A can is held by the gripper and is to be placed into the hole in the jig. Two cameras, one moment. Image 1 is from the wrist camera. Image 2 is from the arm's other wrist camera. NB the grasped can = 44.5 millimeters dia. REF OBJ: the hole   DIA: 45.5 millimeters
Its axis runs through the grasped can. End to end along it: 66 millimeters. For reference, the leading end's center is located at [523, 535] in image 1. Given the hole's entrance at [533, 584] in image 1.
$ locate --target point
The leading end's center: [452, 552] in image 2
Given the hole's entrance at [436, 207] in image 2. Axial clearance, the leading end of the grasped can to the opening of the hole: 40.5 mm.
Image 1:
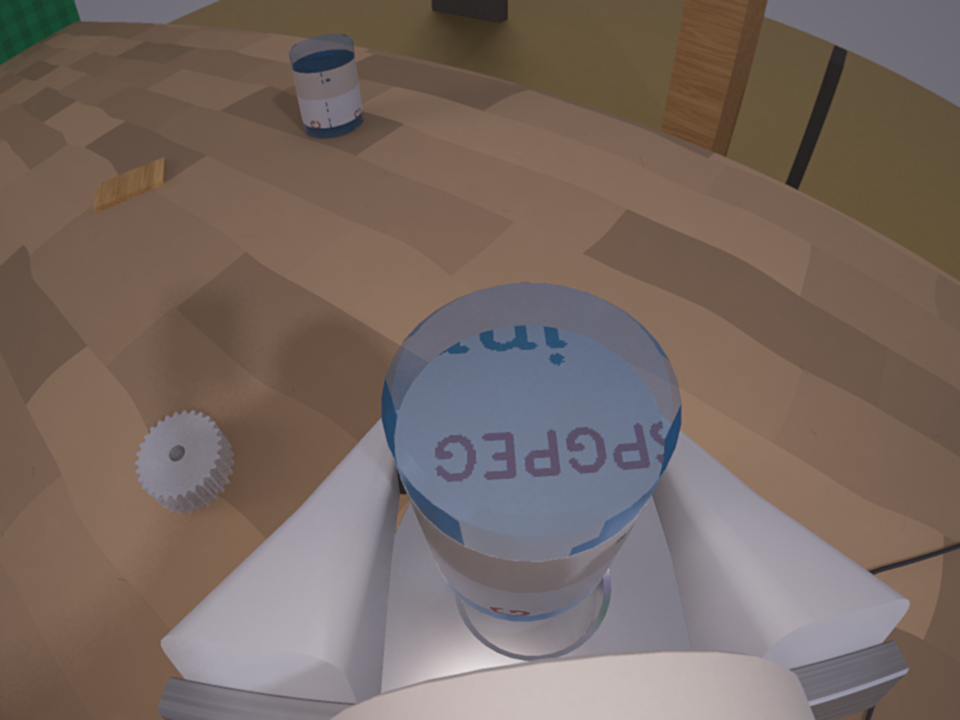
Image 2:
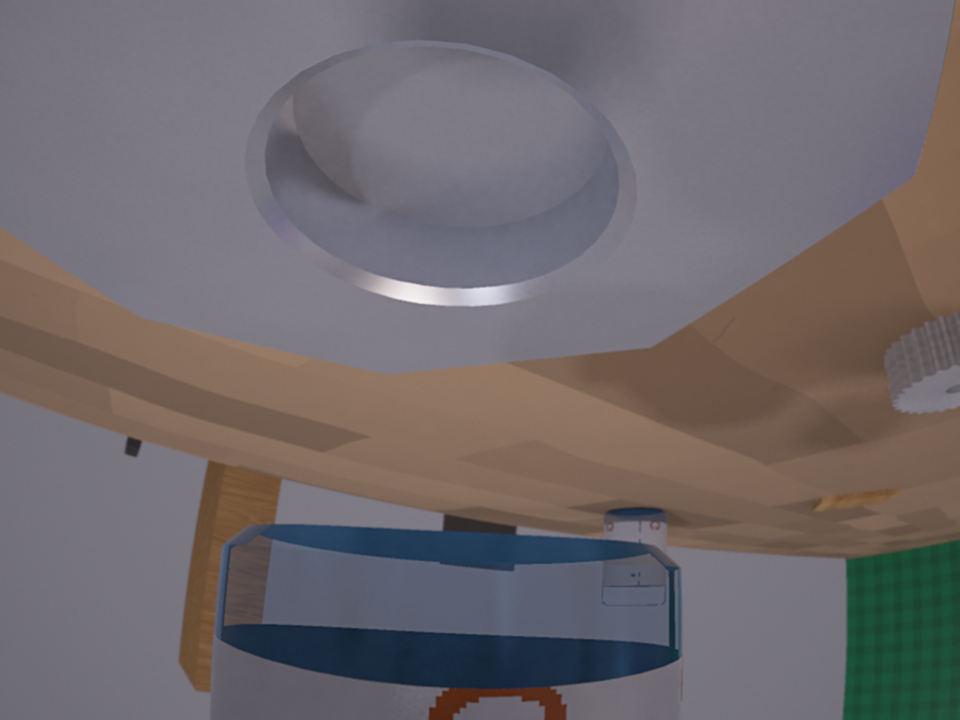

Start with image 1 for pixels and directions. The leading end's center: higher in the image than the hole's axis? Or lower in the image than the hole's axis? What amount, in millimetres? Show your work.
Leading end at [523, 535], hole at [533, 584]
Gap along the axis ≈ 40.5 mm
Pushed straight in, it lands at [514, 577]
Its miss has a component of 7.7 px toward the top of the picture
Scale that way ≈ 3.02 px/mm
Offset = 7.7 / 3.02 = 2.5 mm
=> 2.5 mm higher

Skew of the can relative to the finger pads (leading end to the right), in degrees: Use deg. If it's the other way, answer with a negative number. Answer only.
3

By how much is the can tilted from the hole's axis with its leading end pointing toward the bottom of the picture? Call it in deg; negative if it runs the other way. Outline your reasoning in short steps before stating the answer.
Leading end at [523, 535]
50 mm back along its center line: [529, 437]
If it were straight, that would be at [541, 436]
The difference has a component of 0.4 px toward the bottom of the picture
At about 5.21 px/mm, that's 0.4 / 5.21 = 0.1 mm
Its rear end leans asin(0.1 / 50) = 0° that way
=> 0

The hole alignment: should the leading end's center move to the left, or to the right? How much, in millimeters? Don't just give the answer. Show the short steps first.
Leading end at [523, 535], hole at [533, 584]
Gap along the axis ≈ 40.5 mm
Pushed straight in, it lands at [514, 577]
Its miss has a component of 18.5 px to the left
Scale that way ≈ 3.19 px/mm
Offset = 18.5 / 3.19 = 5.8 mm
=> 5.8 mm right

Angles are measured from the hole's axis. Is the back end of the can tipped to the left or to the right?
left

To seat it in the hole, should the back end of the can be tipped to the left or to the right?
right
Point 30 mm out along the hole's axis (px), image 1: [542, 557]
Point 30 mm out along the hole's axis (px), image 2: [403, 441]
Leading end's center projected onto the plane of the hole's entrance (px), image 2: [481, 223]

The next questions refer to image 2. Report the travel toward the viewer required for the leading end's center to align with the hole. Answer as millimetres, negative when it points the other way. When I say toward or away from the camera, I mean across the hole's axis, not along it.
2.1

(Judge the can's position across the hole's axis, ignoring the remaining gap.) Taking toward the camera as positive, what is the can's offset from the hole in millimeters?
-2.1 mm
